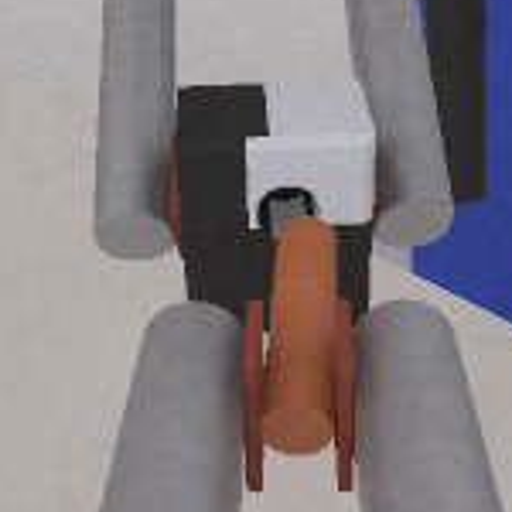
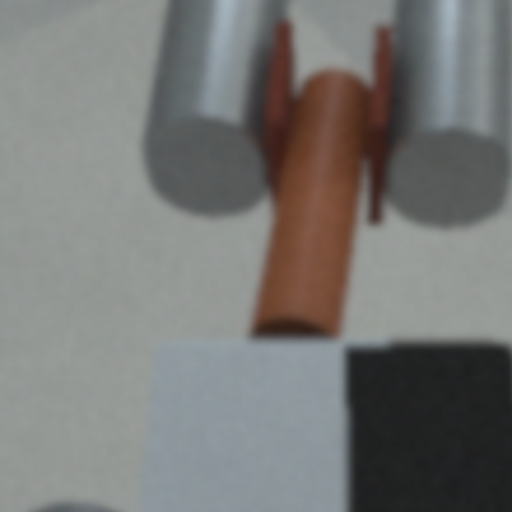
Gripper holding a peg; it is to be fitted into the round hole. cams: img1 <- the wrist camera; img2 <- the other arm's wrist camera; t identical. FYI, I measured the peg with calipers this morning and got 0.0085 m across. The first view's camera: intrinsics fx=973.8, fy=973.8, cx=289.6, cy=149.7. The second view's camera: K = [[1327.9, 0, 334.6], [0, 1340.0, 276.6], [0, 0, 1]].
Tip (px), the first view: [307, 240]
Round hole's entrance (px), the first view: [288, 213]
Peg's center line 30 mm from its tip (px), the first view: [298, 396]
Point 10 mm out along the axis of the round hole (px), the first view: [292, 251]
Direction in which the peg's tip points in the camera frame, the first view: [0.05, -0.54, 0.84]
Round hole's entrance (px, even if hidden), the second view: [317, 415]
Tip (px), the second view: [293, 347]
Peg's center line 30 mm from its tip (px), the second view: [331, 130]
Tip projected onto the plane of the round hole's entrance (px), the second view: [291, 414]
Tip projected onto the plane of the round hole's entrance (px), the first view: [303, 212]
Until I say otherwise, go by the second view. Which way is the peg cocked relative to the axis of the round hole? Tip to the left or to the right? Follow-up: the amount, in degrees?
Left, 7°
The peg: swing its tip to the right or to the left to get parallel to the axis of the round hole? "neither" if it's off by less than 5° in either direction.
Right
